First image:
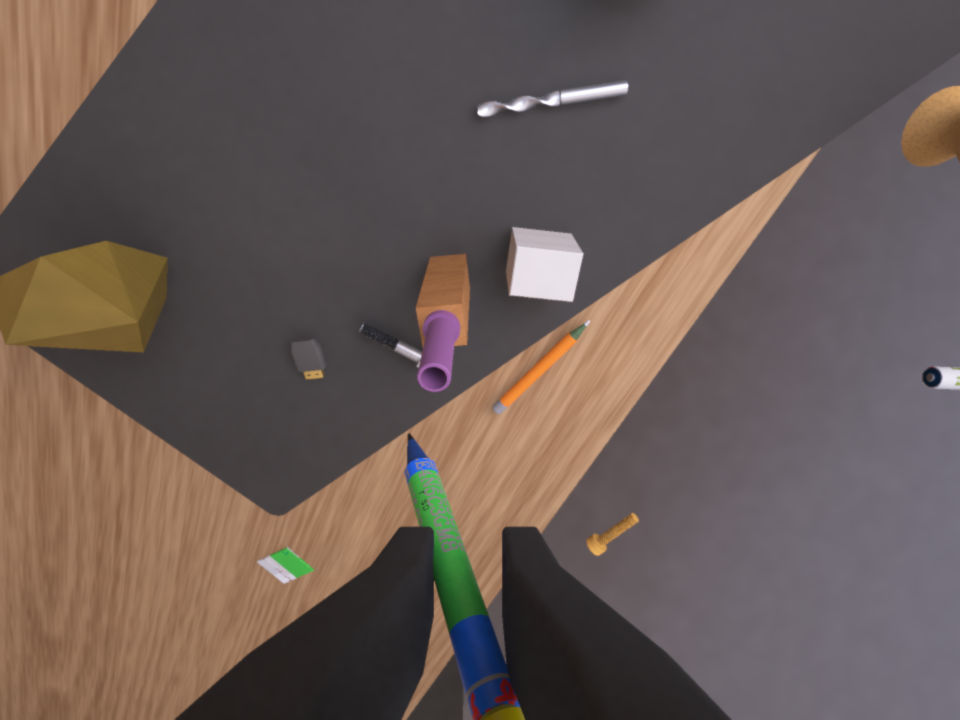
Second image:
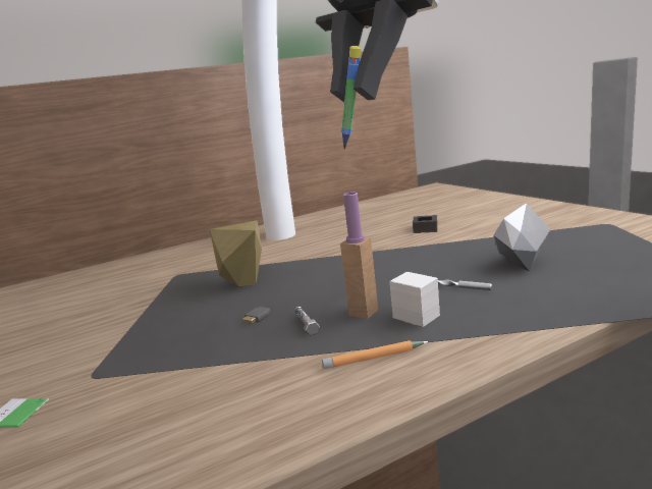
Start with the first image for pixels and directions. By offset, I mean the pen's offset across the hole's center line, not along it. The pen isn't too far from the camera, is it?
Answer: No, it isn't.

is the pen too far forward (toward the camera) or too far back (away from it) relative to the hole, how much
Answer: too far forward, 3 mm

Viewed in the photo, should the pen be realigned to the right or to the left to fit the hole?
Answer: Right

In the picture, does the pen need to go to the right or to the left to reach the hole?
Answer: It needs to go to the right.

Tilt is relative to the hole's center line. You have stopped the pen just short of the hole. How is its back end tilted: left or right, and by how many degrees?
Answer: Right, 19°

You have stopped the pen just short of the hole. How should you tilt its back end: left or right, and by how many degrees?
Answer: Left, 19°

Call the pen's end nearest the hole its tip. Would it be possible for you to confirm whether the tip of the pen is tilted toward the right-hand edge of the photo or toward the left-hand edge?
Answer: It is tilted toward the left-hand edge.
